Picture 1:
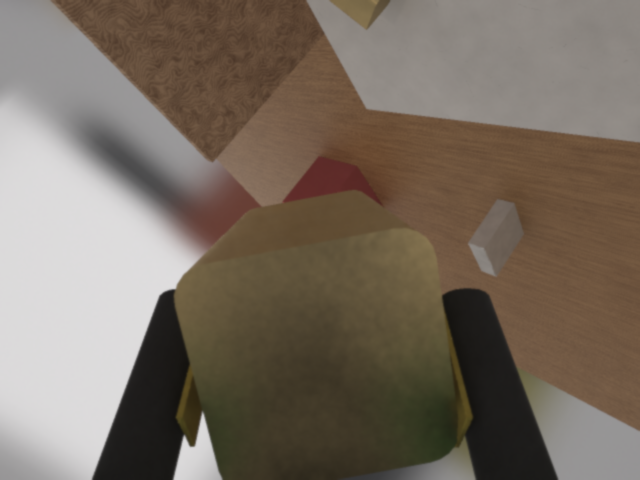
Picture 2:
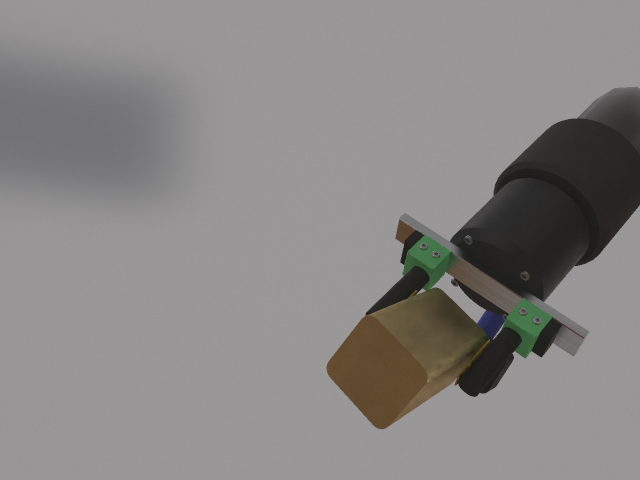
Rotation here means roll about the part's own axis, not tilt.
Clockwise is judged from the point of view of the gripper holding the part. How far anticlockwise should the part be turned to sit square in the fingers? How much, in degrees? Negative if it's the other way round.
-10.2
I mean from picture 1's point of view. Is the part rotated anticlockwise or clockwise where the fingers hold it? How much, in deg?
10.2° anticlockwise
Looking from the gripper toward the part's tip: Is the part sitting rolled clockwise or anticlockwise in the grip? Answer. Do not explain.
Anticlockwise
